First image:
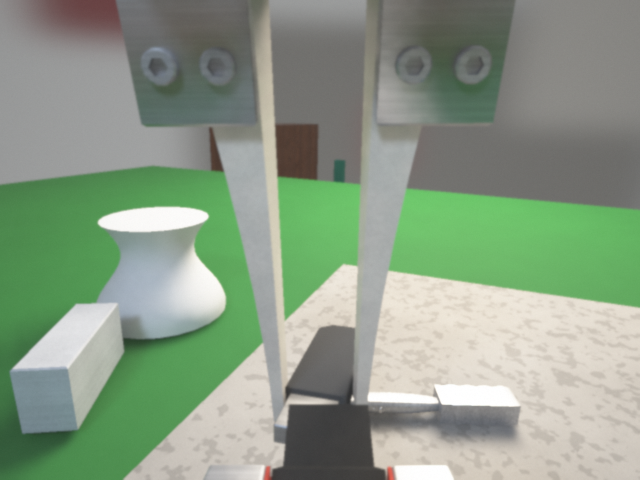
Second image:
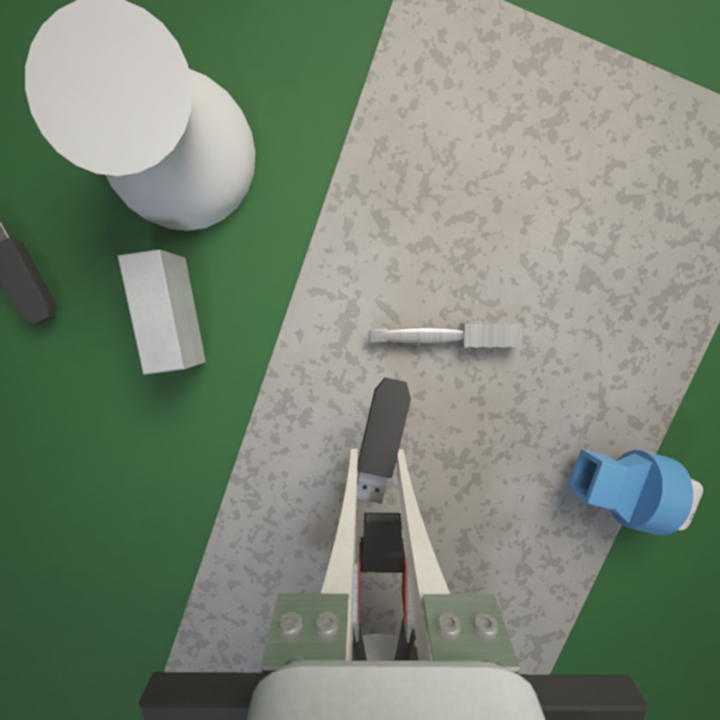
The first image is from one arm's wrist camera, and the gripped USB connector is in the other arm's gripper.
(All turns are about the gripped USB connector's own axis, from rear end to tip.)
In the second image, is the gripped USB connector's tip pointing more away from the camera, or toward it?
Away
